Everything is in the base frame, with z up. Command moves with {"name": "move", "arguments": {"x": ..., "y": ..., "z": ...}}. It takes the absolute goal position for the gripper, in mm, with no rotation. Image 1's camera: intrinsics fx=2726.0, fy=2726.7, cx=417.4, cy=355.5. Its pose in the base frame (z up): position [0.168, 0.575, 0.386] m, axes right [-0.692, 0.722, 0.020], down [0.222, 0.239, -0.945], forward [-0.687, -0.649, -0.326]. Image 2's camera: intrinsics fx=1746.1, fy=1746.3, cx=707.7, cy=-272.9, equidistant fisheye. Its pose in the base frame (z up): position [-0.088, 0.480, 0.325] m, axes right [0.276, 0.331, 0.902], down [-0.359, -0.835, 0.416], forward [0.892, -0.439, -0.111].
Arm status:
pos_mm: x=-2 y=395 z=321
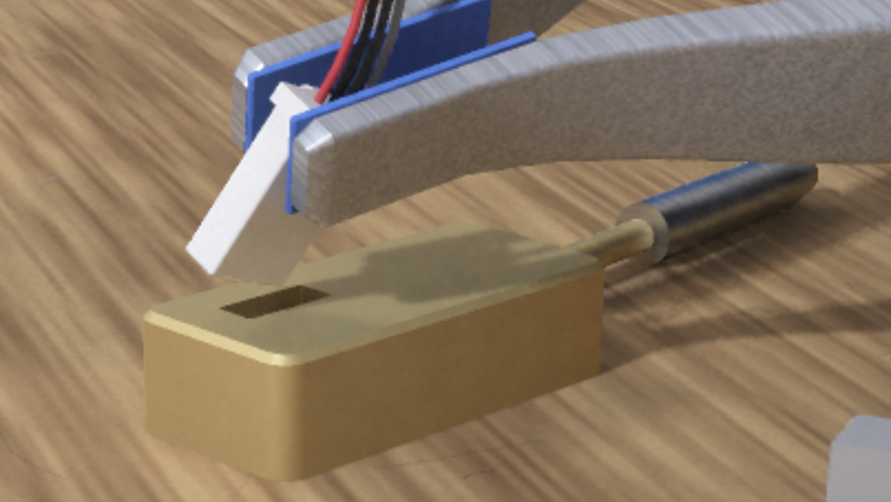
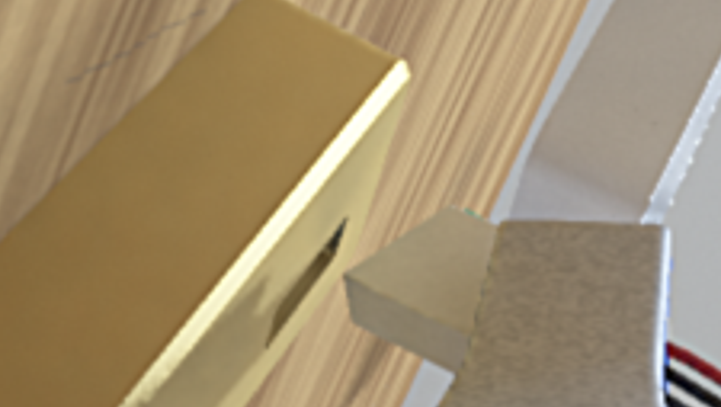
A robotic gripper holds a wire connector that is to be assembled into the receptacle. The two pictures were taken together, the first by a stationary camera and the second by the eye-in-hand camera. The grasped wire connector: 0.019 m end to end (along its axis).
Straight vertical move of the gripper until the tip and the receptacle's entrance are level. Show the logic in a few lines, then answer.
Now at x=-2 y=395 z=321
Move by x=0 y=0 z=-5
x: -2 + 0 = -2
y: 395 + 0 = 395
z: 321 - 5 = 316
Answer: {"name": "move", "arguments": {"x": -2, "y": 395, "z": 316}}
